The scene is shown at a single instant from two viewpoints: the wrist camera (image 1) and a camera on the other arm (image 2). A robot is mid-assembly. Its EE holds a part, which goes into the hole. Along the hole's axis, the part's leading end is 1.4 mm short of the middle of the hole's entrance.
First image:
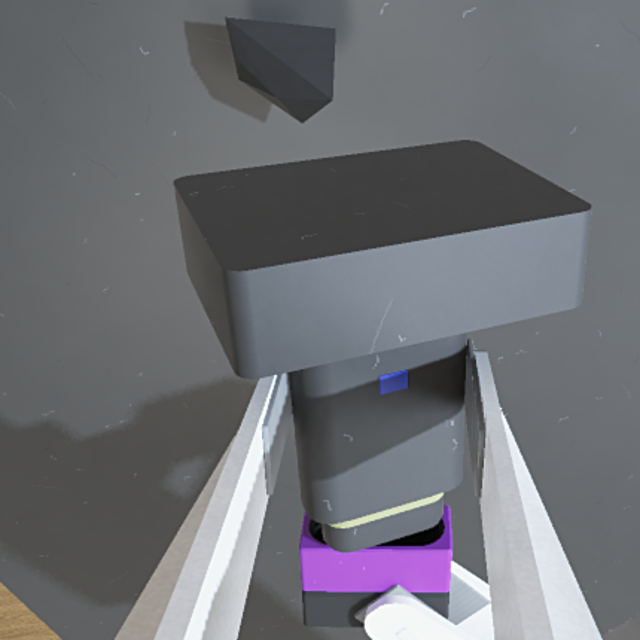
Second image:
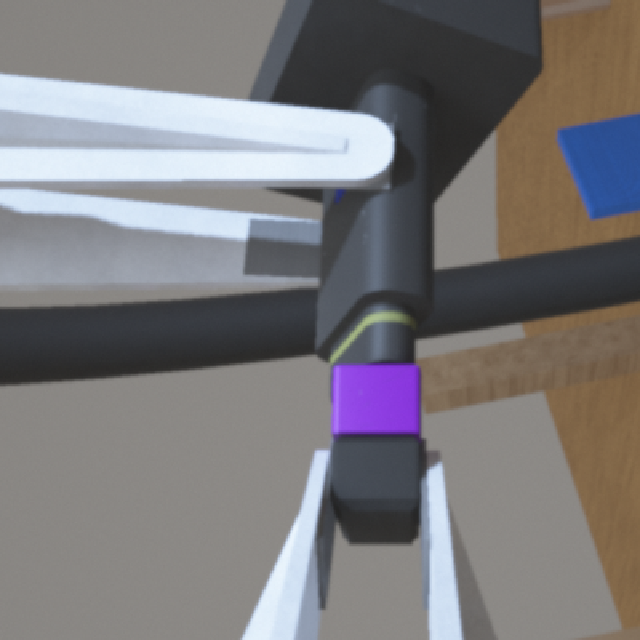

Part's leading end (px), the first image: [384, 526]
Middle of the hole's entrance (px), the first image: [376, 525]
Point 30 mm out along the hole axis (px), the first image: [376, 407]
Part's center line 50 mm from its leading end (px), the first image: [377, 310]
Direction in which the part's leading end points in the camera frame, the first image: [0.00, 0.87, 0.49]
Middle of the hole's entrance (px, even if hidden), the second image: [379, 397]
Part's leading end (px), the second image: [370, 386]
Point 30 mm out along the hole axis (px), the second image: [380, 247]
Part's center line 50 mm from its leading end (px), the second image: [376, 148]
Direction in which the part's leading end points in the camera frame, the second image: [-0.01, 0.95, -0.30]
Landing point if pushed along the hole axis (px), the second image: [370, 394]
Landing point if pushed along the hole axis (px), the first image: [384, 531]

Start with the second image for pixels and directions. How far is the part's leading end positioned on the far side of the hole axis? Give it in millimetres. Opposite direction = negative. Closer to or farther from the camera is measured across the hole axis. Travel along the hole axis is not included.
-2

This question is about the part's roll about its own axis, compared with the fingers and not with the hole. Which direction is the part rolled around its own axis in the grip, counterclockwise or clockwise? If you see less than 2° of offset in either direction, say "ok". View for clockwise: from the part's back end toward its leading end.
Counterclockwise

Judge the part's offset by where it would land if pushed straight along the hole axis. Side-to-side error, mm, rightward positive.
-2 mm

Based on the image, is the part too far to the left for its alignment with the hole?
Yes

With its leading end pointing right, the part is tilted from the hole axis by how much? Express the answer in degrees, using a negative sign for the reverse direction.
-1

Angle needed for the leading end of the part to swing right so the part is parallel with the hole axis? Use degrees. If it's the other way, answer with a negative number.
1

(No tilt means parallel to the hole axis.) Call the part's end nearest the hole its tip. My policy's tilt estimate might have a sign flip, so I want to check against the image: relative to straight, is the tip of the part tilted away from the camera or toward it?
The tip is tilted toward the camera.

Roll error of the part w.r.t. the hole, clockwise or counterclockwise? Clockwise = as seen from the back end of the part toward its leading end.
Counterclockwise

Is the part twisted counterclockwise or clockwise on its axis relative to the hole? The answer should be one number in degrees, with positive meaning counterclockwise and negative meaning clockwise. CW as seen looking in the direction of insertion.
24

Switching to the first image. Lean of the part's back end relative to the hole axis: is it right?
No

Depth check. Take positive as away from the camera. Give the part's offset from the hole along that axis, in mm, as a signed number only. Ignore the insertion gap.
-2
